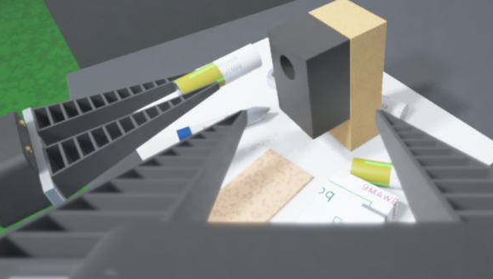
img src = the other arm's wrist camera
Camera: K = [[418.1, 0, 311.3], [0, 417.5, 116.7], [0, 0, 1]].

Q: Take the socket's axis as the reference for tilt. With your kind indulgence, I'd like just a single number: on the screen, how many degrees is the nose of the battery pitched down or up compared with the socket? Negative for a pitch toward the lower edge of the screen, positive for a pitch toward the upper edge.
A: +2°
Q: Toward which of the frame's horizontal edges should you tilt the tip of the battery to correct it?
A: Toward the bottom edge
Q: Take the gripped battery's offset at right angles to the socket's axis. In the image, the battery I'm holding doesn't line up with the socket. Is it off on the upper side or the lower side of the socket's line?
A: upper
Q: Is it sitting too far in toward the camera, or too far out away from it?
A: Too far out away from it
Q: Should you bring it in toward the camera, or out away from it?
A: In toward the camera
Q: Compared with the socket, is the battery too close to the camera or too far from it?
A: Too far
